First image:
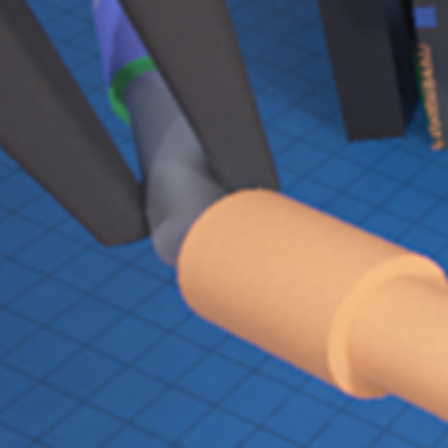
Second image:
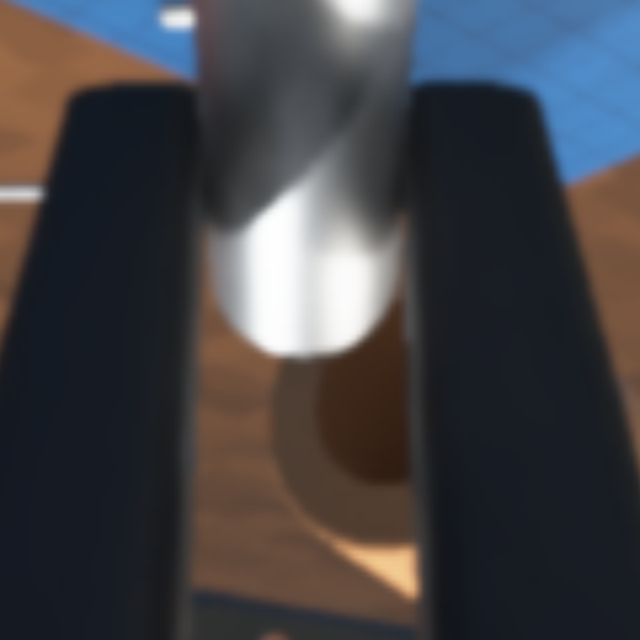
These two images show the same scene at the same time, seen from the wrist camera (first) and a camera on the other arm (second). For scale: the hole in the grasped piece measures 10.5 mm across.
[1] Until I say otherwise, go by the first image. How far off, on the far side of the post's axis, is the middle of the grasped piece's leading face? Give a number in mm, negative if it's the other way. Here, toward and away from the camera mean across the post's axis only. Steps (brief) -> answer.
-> The first image: leading end at (246, 257), post at (199, 241)
The second image: leading end at (398, 389), post at (303, 264)
Let g be the gap along the axis, d the offset away from the first image's camera, and s the offset to the right in the first image
s ≈ 4.5 mm
In the first image it looks 2.7 mm out along the axis: 0.59 g + 0.81 d - 0.02 s = 2.7
In the second image it looks 6.6 mm out along the axis: 0.45 g - 0.87 d - 0.19 s = 6.6
Solving: g = 9.6 mm, d = -3.6 mm
Final answer: -3.6
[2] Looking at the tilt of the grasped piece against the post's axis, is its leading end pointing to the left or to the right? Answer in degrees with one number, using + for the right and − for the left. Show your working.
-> Leading end at (246, 257)
30 mm back along its center line: (428, 344)
If it were straight, that would be at (295, 428)
The difference has a component of 150.2 px to the right
At about 10.13 px/mm, that's 150.2 / 10.13 = 14.8 mm
Its back end leans asin(14.8 / 30) = 30° that way, so its leading end points to the left
Final answer: -30
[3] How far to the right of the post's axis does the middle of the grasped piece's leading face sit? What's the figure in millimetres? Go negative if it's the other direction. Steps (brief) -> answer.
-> Leading end at (246, 257), post at (199, 241)
Gap along the axis ≈ 9.6 mm
Pushed straight on, it lands at (233, 212)
Its miss has a component of 40.8 px to the right
Scale that way ≈ 9.0 px/mm
Offset = 40.8 / 9.0 = 4.5 mm
Final answer: 4.5
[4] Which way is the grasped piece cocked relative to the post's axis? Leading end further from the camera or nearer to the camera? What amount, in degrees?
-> Further, 8°
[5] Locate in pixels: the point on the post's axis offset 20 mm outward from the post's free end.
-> (223, 342)
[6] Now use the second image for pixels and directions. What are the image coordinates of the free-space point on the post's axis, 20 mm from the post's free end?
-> (303, 422)
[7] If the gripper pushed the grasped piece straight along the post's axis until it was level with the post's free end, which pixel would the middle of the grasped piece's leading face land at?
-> (405, 310)
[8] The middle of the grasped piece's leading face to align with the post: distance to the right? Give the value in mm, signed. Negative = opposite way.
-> -5.3
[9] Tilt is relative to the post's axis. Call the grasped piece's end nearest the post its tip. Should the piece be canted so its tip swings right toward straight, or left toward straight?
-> Right
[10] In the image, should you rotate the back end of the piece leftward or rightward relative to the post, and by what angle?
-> Leftward, 31°
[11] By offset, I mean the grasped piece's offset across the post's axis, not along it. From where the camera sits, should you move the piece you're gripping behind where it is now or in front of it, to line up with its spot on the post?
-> Behind
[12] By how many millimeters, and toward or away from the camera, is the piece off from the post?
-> 2.3 mm toward the camera.
